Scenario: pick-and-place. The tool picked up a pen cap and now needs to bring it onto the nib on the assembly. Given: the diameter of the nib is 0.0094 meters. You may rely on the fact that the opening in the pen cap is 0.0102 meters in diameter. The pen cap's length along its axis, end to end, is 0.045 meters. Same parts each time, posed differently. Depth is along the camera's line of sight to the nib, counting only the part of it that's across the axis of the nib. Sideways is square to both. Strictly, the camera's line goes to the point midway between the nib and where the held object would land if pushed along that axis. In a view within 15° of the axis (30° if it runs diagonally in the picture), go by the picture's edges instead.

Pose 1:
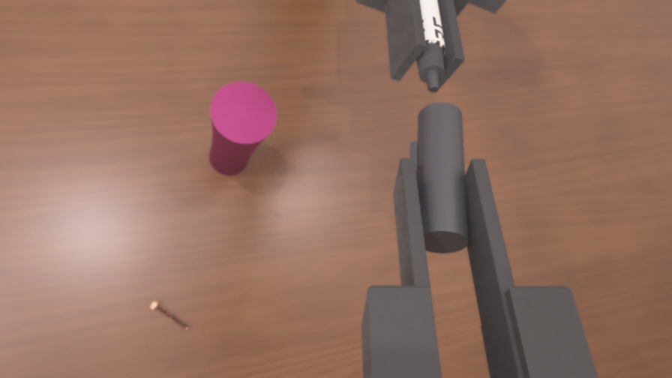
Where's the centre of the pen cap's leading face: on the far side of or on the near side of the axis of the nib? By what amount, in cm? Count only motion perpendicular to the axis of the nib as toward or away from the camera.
0.20 cm to the far side
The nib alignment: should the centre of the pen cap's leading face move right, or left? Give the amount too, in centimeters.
0.06 cm left

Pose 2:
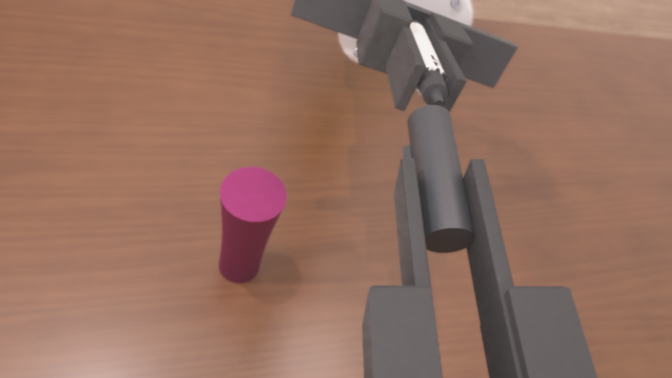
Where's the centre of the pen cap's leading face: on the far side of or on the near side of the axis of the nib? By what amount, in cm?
0.20 cm to the far side
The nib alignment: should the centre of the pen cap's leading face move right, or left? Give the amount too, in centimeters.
0.47 cm right

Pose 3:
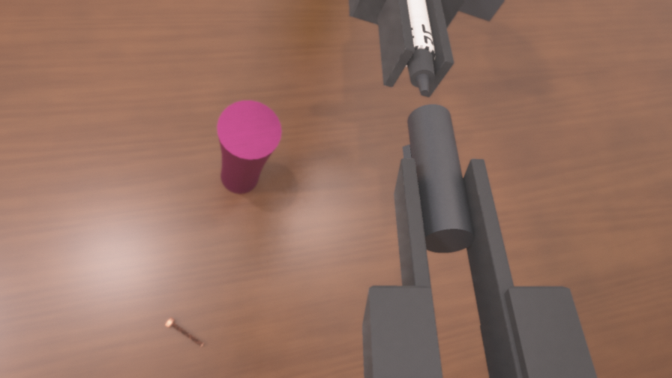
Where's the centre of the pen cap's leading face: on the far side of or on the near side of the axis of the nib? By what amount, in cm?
0.01 cm to the near side
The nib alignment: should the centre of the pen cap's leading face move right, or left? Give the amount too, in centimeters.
0.00 cm
